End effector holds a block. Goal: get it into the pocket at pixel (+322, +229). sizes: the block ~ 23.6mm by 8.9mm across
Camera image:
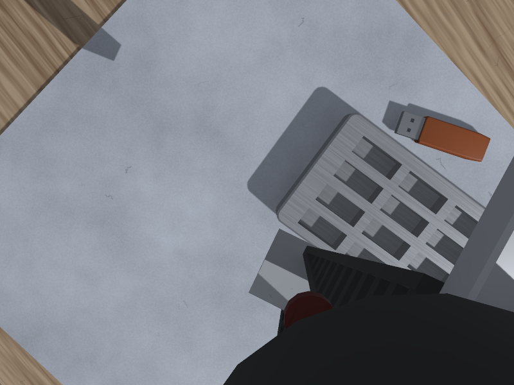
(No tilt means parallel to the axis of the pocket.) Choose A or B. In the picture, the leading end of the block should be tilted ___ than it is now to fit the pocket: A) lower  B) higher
B
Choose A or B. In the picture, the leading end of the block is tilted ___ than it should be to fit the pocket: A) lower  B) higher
A
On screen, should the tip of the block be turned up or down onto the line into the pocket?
up
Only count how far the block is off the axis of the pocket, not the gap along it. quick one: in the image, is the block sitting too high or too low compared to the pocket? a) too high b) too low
a
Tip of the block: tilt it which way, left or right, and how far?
6° to the left
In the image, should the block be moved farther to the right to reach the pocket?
Yes
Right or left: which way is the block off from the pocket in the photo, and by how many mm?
Left, 16.6 mm
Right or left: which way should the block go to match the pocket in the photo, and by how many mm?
Right, 16.6 mm
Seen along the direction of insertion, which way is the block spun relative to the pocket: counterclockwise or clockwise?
It's spun counterclockwise.
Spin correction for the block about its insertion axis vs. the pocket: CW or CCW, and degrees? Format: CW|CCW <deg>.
CW 11
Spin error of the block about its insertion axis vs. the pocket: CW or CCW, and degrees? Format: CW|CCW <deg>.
CCW 11
